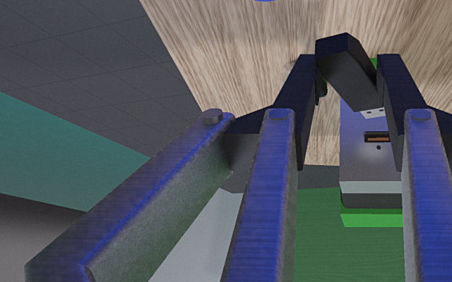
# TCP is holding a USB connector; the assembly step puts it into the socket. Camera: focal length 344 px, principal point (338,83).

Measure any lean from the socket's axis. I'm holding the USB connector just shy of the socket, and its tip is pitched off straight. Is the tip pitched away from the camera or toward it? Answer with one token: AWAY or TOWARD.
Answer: AWAY
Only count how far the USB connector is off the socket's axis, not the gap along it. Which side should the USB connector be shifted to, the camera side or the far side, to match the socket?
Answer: The camera side, 4.0 mm.
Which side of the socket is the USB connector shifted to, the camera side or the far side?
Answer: The far side, 4.0 mm.
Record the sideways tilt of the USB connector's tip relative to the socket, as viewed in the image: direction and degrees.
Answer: Right, 18°
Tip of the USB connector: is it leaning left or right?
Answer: Right.
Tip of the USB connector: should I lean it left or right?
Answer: Left.
